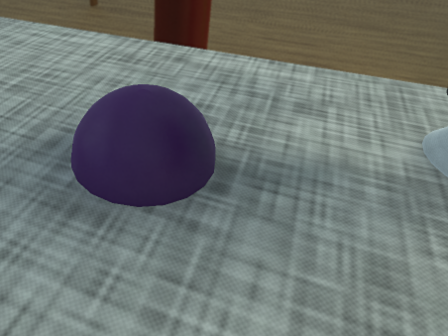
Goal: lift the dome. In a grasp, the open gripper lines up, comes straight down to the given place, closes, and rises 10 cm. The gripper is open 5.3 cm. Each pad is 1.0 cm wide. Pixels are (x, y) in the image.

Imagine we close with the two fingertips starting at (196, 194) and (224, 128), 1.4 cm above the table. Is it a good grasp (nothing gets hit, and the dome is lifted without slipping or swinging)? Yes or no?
No
